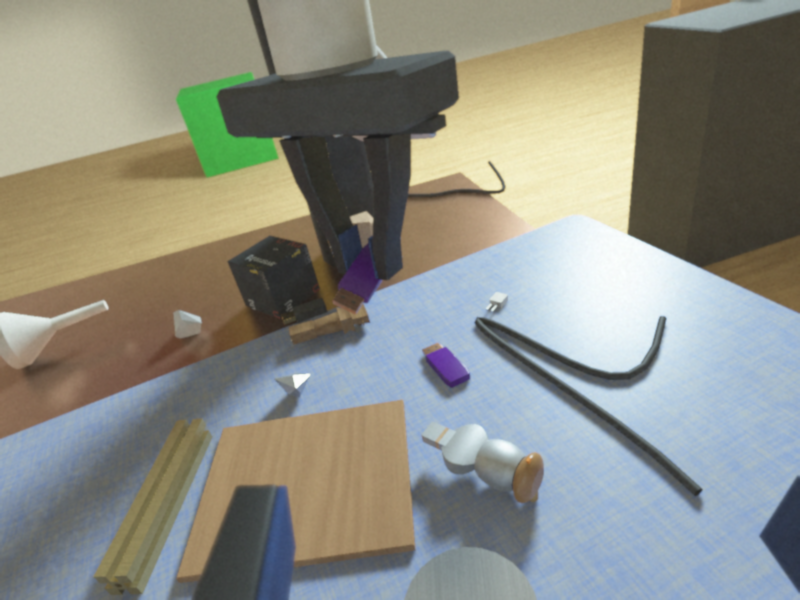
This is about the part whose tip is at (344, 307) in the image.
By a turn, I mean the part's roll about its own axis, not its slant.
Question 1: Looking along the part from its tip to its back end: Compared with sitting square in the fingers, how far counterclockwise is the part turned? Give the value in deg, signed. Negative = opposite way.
-27
